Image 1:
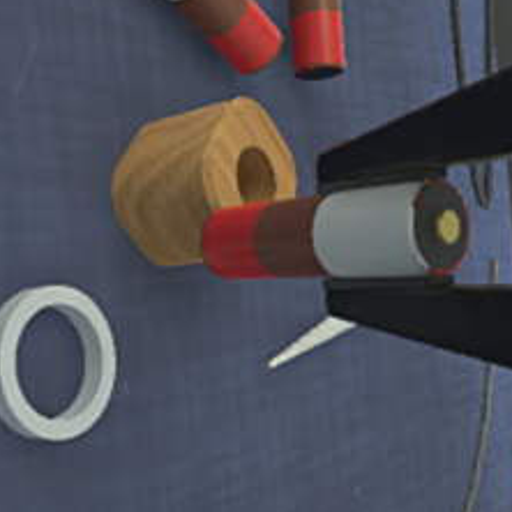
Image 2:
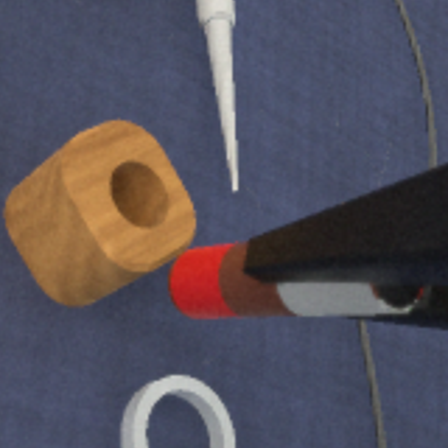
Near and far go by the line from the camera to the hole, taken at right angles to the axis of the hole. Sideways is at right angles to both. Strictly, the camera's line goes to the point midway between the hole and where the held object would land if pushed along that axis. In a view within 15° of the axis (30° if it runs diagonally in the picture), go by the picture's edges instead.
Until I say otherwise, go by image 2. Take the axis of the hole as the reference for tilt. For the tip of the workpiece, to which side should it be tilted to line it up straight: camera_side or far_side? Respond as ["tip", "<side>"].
["tip", "camera_side"]

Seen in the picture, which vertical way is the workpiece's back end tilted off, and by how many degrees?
Down, 12°

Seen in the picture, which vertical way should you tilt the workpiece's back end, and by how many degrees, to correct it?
Up, 12°

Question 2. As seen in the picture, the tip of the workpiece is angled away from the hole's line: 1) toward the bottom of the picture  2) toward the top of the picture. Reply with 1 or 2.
2

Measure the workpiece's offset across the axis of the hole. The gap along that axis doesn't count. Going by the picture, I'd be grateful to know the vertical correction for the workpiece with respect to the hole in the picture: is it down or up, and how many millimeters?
Up, 21 mm

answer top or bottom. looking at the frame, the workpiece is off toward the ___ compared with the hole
bottom
